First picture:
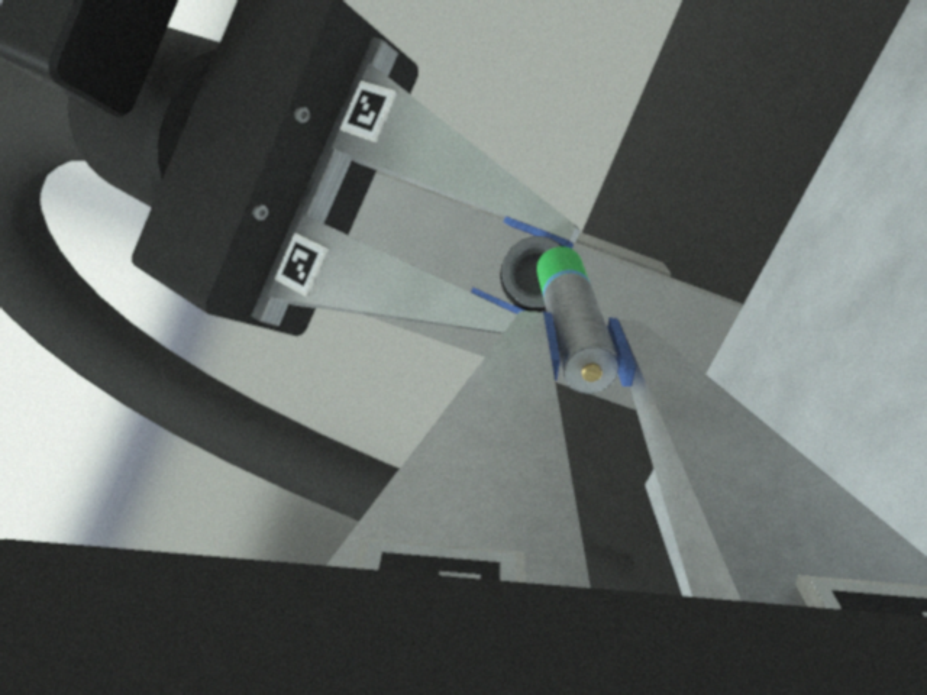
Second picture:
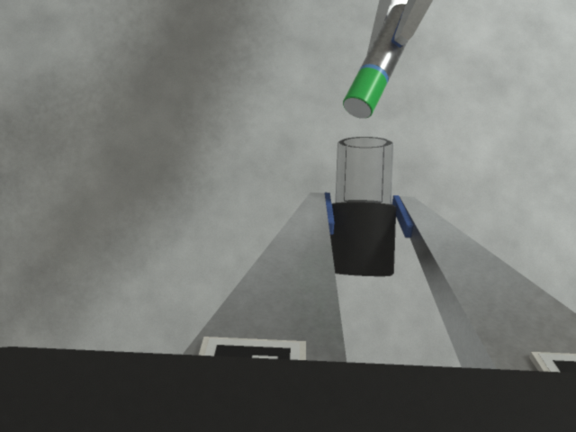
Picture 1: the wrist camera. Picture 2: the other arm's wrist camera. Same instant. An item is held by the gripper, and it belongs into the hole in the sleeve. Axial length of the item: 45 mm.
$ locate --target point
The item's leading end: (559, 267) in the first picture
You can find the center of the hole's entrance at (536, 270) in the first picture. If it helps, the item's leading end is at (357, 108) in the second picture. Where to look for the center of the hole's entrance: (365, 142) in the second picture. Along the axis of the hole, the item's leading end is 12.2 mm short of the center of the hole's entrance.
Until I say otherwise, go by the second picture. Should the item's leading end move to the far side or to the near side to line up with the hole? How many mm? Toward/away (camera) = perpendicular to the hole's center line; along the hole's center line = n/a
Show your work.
Tip at (357, 108), hole at (365, 142)
Gap along the axis ≈ 12.2 mm
Pushed straight in, it lands at (355, 145)
Its miss has a component of 2.9 px to the far side
Scale that way ≈ 0.66 px/mm
Offset = 2.9 / 0.66 = 4.4 mm
=> 4.4 mm to the near side
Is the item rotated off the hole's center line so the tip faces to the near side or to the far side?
Near side
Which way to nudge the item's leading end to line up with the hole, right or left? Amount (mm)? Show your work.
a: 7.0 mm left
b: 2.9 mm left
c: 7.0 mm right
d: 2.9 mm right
Tip at (357, 108), hole at (365, 142)
Gap along the axis ≈ 12.2 mm
Pushed straight in, it lands at (355, 145)
Its miss has a component of 9.3 px left
Scale that way ≈ 3.16 px/mm
Offset = 9.3 / 3.16 = 2.9 mm
=> d
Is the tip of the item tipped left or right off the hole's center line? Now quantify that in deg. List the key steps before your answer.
Tip at (357, 108)
30 mm back along its center line: (390, 43)
If it were straight, that would be at (360, 18)
The difference has a component of 31.4 px right
At about 3.01 px/mm, that's 31.4 / 3.01 = 10.4 mm
Its rear end leans asin(10.4 / 30) = 20° that way, so its tip points left
=> 20° left
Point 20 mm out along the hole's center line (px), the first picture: (536, 265)
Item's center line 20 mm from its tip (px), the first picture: (572, 307)
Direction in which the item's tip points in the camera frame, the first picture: [-0.02, -0.53, 0.85]
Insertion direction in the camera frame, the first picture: [0.10, -0.05, 0.99]
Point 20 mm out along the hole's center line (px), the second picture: (367, 80)
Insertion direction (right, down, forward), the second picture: [-0.04, 1.00, -0.04]
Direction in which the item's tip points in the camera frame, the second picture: [-0.43, 0.84, -0.33]
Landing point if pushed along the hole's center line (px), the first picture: (558, 270)
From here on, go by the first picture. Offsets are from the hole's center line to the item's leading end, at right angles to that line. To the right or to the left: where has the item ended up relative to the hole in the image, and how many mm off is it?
To the right, 5.3 mm
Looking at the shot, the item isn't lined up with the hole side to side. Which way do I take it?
Left
